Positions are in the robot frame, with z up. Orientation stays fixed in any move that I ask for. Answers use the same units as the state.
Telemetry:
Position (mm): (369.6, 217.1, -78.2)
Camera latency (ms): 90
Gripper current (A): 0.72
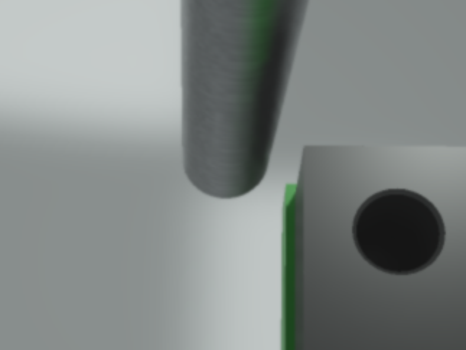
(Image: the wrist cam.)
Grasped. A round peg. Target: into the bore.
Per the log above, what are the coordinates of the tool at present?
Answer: (369.6, 217.1, -78.2)
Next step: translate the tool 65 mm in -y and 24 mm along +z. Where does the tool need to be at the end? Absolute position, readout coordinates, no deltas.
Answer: (369.6, 152.1, -54.2)
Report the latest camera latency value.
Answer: 90 ms
